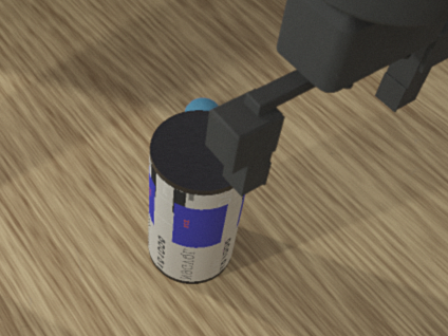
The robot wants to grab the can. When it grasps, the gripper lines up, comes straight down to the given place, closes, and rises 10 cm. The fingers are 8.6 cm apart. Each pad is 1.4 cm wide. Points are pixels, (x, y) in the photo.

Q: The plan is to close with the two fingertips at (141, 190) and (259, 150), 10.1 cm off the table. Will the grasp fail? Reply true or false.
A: false
